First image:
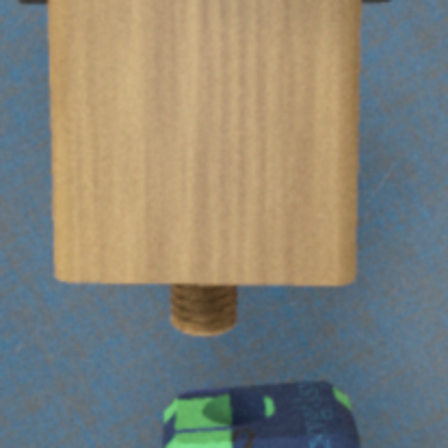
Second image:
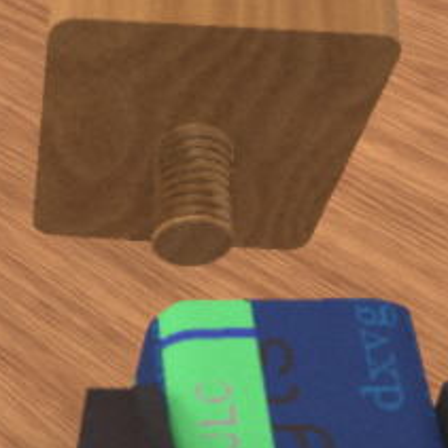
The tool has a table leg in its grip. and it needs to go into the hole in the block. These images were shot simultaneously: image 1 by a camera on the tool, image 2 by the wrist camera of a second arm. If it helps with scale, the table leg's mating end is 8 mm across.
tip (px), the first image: x=203, y=321
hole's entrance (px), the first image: x=238, y=408
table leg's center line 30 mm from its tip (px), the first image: x=203, y=70
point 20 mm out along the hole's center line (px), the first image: x=221, y=245
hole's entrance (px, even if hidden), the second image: x=233, y=353
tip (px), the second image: x=192, y=244
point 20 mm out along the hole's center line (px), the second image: x=209, y=190
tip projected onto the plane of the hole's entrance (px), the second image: x=205, y=343
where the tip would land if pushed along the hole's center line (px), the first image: x=213, y=416
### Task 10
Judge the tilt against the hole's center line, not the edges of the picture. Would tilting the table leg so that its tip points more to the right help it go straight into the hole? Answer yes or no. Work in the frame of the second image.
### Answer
yes
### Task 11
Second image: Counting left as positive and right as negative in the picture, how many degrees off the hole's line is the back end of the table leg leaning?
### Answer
-7°
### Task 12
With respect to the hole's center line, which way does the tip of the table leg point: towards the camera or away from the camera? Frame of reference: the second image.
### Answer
away
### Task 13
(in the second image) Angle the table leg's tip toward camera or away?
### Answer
toward
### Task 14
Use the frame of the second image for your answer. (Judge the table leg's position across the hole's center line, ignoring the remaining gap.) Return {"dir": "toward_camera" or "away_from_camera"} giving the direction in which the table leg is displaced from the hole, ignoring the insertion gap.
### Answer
{"dir": "toward_camera"}
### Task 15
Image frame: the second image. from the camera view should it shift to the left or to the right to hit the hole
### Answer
to the right
